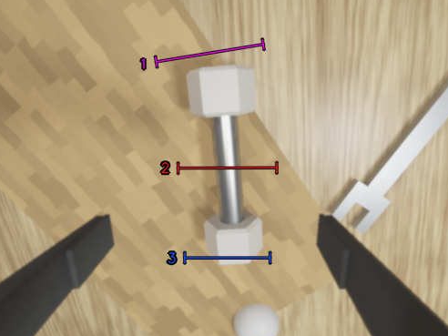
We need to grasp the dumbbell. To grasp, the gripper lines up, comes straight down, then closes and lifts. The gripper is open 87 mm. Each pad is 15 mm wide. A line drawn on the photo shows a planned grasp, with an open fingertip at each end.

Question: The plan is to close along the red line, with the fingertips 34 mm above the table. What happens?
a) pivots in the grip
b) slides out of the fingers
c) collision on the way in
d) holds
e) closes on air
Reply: b
